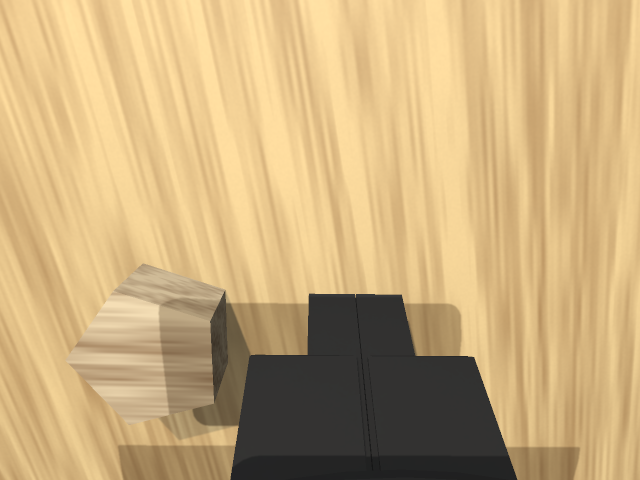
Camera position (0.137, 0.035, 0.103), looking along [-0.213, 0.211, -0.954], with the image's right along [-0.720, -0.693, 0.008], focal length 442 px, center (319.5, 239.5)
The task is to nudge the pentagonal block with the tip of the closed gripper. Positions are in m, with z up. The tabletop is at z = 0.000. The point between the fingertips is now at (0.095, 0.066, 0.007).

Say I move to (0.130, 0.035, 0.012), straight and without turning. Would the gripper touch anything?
No

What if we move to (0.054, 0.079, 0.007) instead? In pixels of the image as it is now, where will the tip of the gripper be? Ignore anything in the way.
(426, 448)

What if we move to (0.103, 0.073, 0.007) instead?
(307, 323)
